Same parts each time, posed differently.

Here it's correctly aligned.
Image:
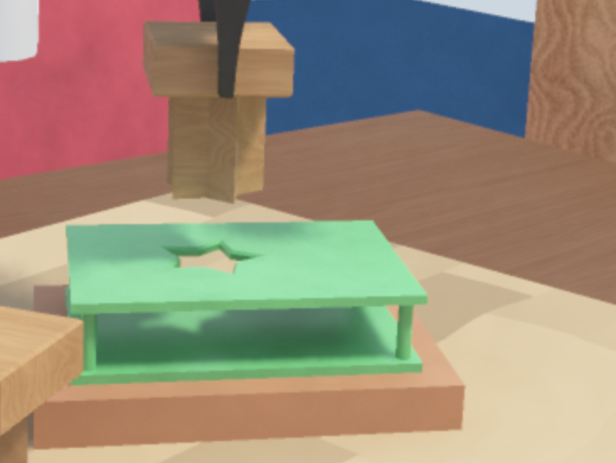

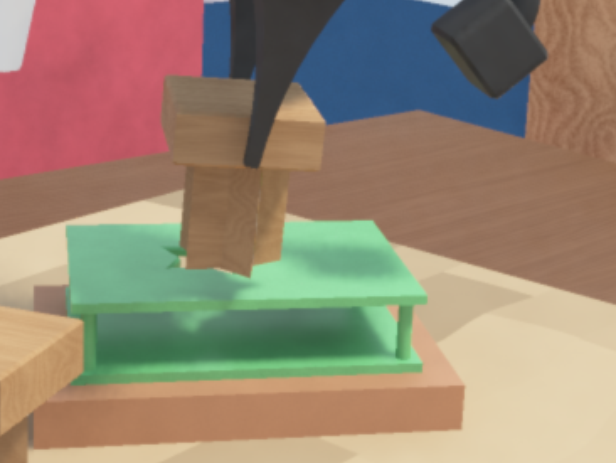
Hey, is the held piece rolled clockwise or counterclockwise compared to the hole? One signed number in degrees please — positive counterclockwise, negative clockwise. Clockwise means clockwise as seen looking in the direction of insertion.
0

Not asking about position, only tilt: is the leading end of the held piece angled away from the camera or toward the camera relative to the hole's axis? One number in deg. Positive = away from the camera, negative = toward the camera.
2

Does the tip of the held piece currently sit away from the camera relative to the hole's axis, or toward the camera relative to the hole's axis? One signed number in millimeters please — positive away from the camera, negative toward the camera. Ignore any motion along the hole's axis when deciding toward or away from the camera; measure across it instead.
-32.3

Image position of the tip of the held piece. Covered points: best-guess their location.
(226, 258)

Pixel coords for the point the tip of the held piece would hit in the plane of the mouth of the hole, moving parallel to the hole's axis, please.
(225, 288)

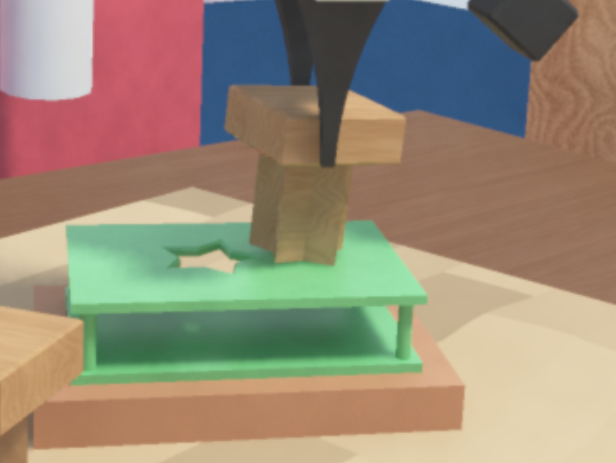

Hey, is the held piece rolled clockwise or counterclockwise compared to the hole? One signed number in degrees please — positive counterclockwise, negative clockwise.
17

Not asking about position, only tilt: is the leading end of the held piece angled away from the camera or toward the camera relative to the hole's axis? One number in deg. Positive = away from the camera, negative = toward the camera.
0

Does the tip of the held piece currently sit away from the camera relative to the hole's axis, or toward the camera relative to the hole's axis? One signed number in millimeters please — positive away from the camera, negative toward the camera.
4.5

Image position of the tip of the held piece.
(298, 251)

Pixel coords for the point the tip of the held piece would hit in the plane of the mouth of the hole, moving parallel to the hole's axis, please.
(298, 254)

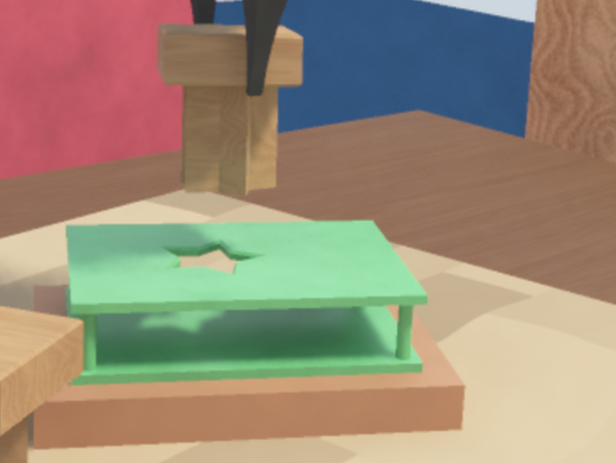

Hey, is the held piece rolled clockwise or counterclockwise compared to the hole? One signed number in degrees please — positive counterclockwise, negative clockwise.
-2

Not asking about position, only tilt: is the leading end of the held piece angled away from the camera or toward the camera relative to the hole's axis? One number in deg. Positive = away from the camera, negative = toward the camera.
-6

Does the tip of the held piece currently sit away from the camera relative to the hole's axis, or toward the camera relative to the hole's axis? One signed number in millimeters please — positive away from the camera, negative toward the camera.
4.0

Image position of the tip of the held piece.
(224, 187)

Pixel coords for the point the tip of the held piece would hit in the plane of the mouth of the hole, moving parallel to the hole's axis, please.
(222, 252)

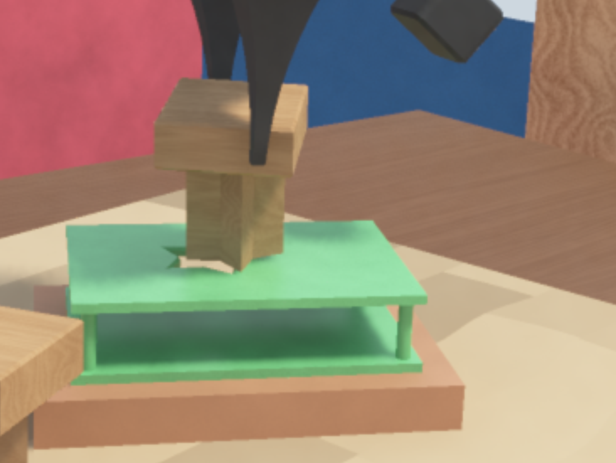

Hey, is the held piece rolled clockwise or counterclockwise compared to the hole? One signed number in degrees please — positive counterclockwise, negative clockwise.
-16

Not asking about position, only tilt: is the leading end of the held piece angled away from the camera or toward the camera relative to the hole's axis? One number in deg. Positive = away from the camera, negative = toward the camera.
7

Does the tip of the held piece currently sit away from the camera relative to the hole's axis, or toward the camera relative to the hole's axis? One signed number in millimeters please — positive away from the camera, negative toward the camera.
0.8

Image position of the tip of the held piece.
(232, 249)

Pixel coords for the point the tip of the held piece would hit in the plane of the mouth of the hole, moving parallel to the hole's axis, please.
(232, 256)

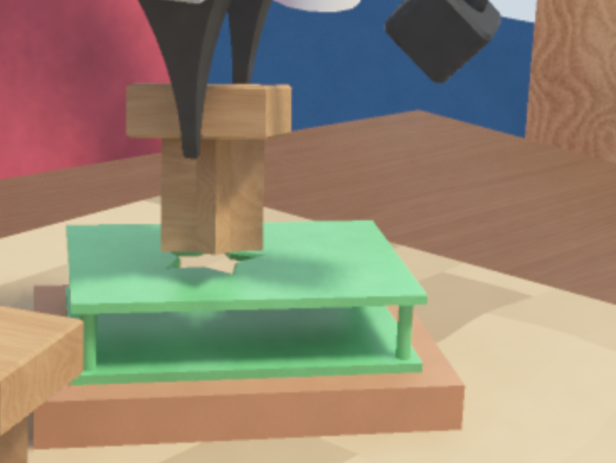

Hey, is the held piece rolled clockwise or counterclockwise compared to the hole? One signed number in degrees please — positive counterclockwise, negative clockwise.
-20

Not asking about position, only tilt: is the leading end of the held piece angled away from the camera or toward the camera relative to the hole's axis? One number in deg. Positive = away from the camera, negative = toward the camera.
-11

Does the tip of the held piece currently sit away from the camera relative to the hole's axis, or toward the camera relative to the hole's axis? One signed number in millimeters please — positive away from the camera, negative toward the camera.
-18.8

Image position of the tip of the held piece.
(210, 248)

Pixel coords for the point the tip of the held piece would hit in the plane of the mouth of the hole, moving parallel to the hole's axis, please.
(210, 274)
